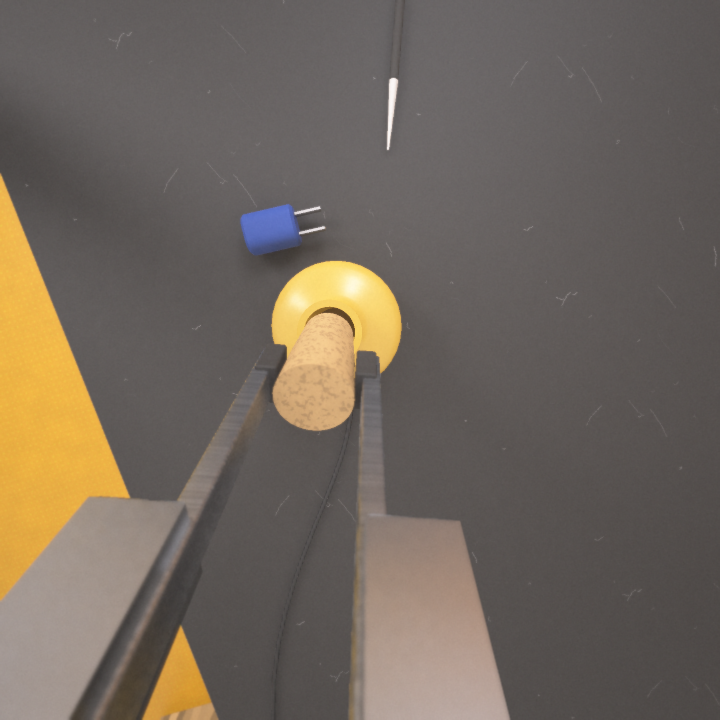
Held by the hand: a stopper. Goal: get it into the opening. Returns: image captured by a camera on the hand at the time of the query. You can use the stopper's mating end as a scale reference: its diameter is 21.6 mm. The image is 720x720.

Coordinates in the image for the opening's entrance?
(329, 332)
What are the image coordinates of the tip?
(328, 335)
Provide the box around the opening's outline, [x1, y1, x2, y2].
[304, 306, 355, 357]
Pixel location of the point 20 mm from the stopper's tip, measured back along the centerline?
(322, 362)
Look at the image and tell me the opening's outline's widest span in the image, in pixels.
51
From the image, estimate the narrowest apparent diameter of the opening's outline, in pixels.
50
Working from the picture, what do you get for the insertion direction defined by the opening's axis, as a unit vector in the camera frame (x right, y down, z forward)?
[-0.02, -0.12, 0.99]
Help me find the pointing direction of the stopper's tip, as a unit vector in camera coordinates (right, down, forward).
[0.02, -0.48, 0.88]
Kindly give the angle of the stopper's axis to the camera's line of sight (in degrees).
26.6
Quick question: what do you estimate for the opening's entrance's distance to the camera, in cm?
15.2 cm
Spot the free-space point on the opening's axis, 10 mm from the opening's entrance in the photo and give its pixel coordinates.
(327, 333)
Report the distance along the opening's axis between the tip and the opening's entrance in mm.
Hard to tell from nearly end-on: probably 9 to 26 mm. A look from the side would help.
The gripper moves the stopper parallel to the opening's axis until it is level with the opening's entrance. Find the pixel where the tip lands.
(331, 333)
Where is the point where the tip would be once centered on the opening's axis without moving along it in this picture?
(325, 335)
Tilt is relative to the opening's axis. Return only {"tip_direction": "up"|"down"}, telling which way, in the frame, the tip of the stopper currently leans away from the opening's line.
{"tip_direction": "up"}
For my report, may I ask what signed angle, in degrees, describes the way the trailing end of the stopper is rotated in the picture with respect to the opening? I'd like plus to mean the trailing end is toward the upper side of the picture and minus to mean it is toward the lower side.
-22.1°
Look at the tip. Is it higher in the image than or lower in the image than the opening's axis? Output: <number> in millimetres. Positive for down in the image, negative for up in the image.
0.3
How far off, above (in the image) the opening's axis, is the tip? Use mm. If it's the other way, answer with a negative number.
-0.3
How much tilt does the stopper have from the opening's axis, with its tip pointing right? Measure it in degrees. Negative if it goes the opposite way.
2.0
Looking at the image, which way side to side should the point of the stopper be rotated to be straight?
Left
